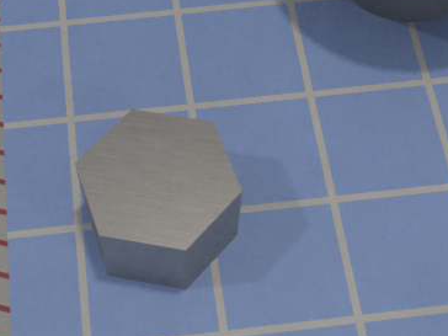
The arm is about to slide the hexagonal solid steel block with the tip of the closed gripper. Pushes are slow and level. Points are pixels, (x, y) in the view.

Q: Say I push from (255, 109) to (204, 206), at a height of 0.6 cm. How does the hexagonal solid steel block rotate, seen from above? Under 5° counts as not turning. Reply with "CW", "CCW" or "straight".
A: CW
